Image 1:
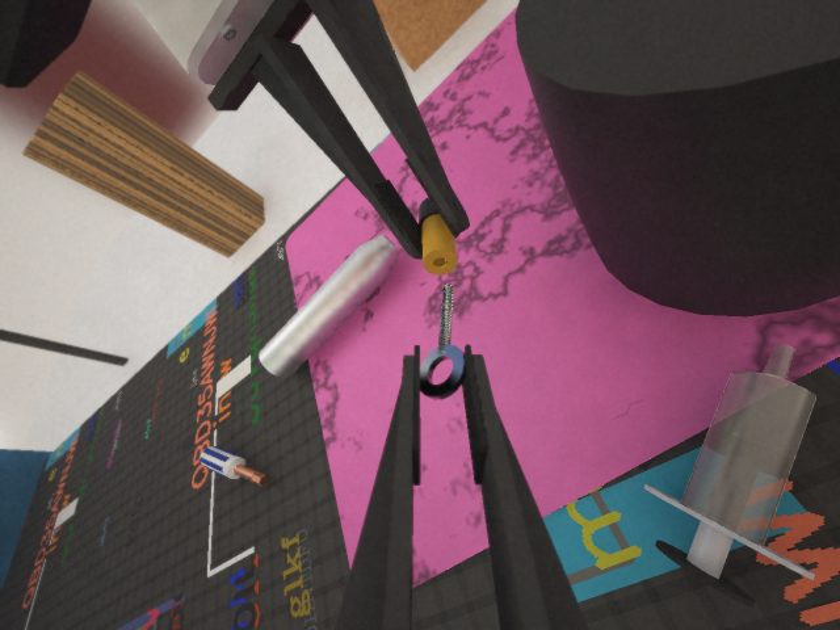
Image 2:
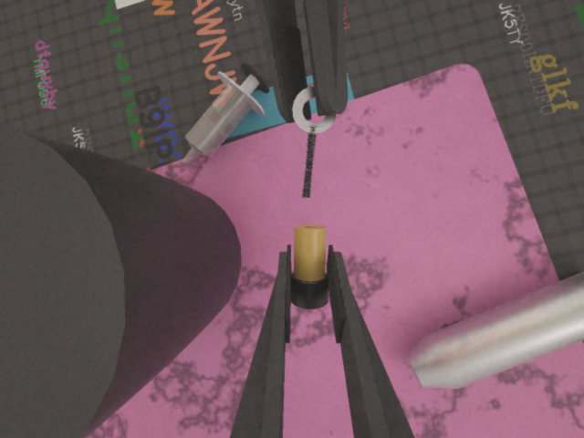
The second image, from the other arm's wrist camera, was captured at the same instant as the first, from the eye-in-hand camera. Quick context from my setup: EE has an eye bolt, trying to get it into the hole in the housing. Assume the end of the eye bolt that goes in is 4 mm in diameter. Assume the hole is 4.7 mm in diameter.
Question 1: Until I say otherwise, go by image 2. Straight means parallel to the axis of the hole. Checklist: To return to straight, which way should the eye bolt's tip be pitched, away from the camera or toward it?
The tip should be pitched 4° toward the camera.

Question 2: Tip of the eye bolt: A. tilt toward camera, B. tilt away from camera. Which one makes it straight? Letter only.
A

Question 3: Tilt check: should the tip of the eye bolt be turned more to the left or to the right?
right

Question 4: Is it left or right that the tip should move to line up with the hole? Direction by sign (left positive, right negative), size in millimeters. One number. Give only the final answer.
-1.7

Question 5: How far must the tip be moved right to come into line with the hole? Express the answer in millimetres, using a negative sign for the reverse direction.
1.7

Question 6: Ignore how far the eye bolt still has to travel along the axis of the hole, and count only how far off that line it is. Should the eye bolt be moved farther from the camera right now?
No
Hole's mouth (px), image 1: [440, 262]
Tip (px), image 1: [448, 287]
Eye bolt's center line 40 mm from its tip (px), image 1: [440, 388]
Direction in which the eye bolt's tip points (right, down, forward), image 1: [0.10, -0.78, 0.62]
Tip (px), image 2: [305, 197]
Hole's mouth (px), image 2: [309, 226]
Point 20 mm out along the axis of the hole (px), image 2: [310, 178]
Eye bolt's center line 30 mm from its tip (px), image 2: [313, 122]
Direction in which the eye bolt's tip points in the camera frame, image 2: [-0.09, 0.98, 0.19]
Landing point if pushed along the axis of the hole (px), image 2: [305, 225]
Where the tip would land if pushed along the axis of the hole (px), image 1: [447, 264]

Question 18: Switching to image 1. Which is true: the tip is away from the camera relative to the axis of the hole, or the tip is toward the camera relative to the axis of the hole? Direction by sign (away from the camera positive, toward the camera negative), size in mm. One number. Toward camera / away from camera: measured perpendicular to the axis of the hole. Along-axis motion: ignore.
1.0
